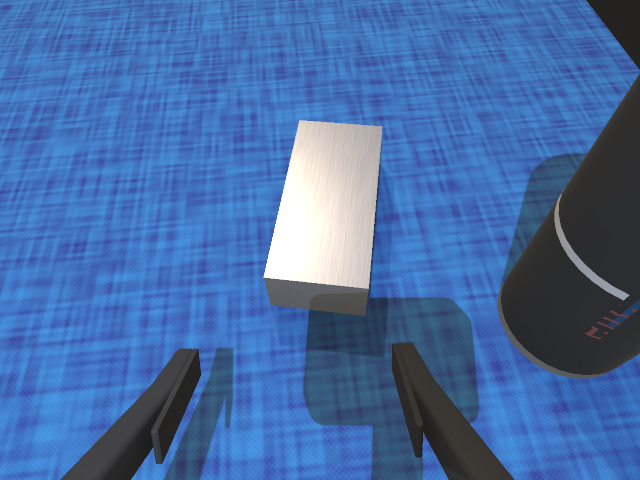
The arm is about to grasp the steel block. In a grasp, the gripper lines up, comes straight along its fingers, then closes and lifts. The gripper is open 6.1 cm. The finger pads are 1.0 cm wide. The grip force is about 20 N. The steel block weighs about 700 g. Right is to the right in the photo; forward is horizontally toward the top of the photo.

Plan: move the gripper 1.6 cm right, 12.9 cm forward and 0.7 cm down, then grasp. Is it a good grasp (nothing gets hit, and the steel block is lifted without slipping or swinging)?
No

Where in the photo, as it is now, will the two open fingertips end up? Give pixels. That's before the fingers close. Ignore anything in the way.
(275, 104) and (401, 100)

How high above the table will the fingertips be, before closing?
3.2 cm

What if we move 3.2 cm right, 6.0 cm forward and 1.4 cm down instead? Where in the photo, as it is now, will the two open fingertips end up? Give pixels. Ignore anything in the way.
(306, 230) and (453, 225)

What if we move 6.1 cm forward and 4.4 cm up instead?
(194, 124) and (389, 118)

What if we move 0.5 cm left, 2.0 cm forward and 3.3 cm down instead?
(214, 339) and (366, 335)

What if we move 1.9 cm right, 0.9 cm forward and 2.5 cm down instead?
(268, 359) and (432, 355)

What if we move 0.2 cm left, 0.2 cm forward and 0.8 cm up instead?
(187, 347) and (386, 342)

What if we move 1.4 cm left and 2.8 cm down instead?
(181, 386) and (346, 382)

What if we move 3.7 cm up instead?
(164, 312) and (407, 305)
